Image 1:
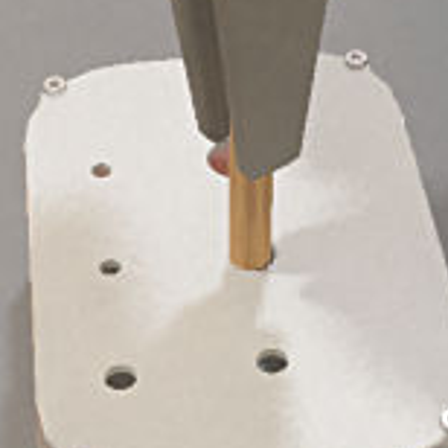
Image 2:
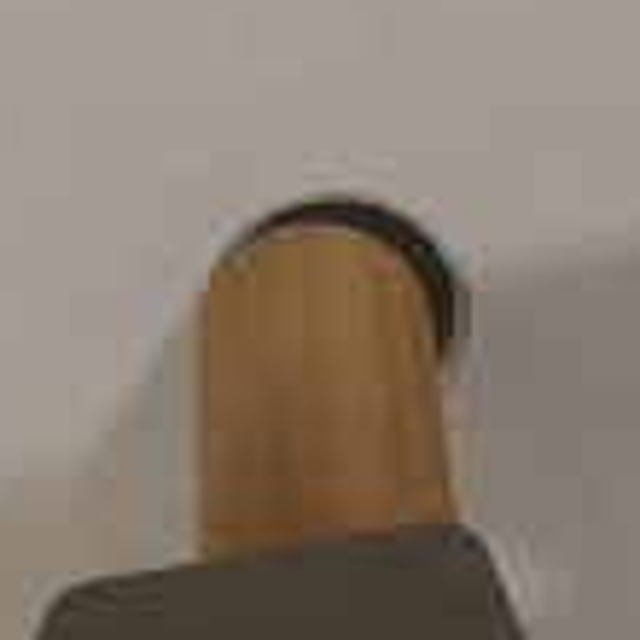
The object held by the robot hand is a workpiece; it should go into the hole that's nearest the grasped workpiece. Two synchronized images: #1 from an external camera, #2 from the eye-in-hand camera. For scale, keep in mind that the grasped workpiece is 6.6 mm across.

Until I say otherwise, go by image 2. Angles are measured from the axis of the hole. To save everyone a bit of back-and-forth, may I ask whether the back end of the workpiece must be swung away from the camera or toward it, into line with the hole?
Toward
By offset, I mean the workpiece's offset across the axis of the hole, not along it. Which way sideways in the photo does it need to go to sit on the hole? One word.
right
